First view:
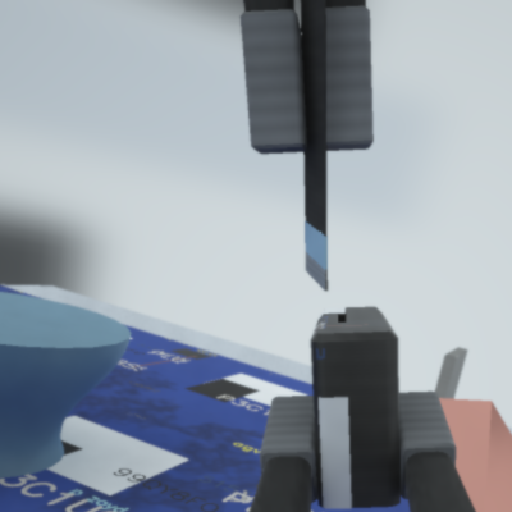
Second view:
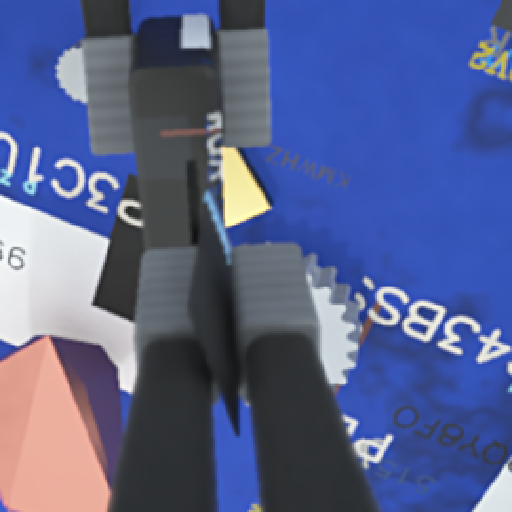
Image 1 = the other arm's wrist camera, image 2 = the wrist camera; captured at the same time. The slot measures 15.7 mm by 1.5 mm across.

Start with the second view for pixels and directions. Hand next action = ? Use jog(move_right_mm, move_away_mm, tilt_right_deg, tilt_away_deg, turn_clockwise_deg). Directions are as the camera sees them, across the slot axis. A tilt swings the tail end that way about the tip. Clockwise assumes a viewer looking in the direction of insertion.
jog(-4.7, -0.7, 3, 13, 17)

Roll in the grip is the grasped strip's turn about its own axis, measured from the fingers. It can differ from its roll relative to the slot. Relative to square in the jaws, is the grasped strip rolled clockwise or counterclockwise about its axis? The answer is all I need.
counterclockwise

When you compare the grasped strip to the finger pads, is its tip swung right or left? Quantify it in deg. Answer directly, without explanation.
right, 2.9°
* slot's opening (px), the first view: (341, 317)
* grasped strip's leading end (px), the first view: (316, 280)
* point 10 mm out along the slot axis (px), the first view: (339, 265)
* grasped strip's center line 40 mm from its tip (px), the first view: (312, 41)
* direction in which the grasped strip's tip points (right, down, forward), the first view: [-0.01, 0.90, 0.44]
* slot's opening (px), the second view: (194, 204)
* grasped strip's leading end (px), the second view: (223, 228)
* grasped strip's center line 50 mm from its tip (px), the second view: (214, 360)
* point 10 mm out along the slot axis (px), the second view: (194, 234)
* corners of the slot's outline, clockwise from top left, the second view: (186, 161), (196, 160), (201, 244), (192, 245)
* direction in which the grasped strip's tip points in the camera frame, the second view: [0.05, -0.29, 0.96]
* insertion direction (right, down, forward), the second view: [-0.01, -0.50, 0.87]
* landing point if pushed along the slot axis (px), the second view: (222, 206)
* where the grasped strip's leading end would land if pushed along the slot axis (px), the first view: (317, 318)
